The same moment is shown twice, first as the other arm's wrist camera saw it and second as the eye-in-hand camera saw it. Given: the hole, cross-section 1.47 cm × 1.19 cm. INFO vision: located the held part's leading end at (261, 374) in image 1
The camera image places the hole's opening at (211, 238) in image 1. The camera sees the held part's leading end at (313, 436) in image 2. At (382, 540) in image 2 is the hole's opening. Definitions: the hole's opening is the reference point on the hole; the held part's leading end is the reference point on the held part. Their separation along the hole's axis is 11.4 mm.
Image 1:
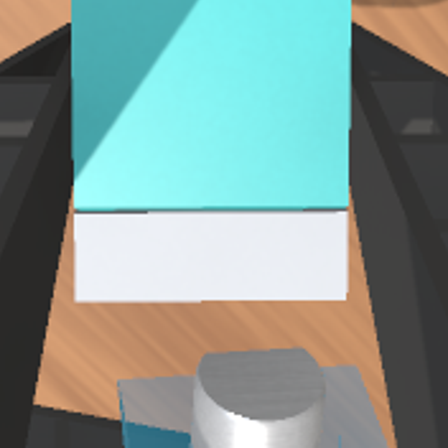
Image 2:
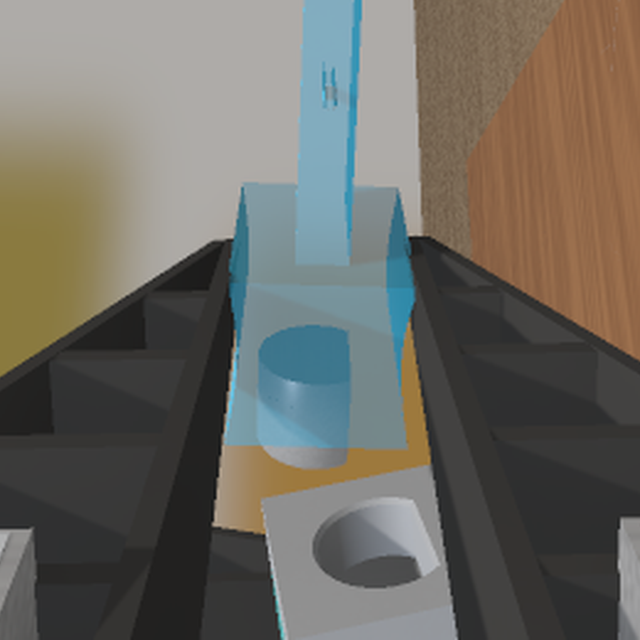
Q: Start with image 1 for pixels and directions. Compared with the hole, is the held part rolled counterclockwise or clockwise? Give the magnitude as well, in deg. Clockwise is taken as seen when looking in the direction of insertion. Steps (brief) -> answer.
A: Across its tip, its midline runs from (199, 378) to (321, 370)
Matched to the hole, that would run from (199, 371) to (322, 377)
So it's rolled about 9° clockwise
So: 9° clockwise
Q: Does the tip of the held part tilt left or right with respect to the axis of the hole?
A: right
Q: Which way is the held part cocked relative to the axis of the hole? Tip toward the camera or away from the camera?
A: toward
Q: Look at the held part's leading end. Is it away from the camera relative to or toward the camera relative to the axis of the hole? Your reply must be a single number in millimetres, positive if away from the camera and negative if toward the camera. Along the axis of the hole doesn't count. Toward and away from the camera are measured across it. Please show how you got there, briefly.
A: Image 1: tip at (261, 374), hole at (211, 238)
Image 2: tip at (313, 436), hole at (382, 540)
Let g be the gap along the axis, d the offset away from image 1's camera, and s the offset to the right in image 1
s ≈ 5.0 mm
In image 1 it looks 12.7 mm out along the axis: 0.9 g - 0.44 d + 0.01 s = 12.7
In image 2 it looks -6.3 mm across the axis (right is positive): 0.99 d - 0.16 s = -6.3
Solving: g = 11.3 mm, d = -5.6 mm
So: -5.6
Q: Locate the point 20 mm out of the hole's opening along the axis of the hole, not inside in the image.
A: (211, 421)
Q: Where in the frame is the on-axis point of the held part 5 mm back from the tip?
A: (257, 417)
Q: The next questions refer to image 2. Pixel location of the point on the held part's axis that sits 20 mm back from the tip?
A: (319, 274)
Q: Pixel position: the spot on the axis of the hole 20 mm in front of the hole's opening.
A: (362, 378)
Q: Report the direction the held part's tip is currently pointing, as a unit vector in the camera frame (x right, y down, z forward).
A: [-0.04, 0.97, 0.26]
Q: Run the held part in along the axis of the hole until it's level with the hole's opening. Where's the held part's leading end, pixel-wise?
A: (325, 524)
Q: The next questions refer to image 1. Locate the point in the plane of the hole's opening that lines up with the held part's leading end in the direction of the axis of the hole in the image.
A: (261, 264)
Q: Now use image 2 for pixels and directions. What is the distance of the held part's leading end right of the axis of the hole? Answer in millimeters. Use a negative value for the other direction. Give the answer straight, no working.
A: -6.2
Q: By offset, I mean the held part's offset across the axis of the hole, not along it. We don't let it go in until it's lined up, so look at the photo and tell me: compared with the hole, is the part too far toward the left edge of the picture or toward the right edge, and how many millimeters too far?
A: Toward the left edge, 6.2 mm
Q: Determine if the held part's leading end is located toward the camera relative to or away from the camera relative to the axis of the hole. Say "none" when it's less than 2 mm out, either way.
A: away
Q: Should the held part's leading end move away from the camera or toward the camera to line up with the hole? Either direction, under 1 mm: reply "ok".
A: toward
